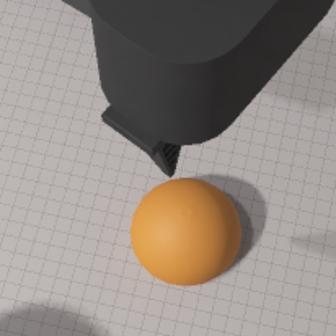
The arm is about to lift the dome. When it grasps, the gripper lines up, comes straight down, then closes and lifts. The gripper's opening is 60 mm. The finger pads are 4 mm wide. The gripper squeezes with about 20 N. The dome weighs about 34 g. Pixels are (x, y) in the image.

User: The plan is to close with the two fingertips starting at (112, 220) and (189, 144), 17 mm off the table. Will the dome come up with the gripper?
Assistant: No.
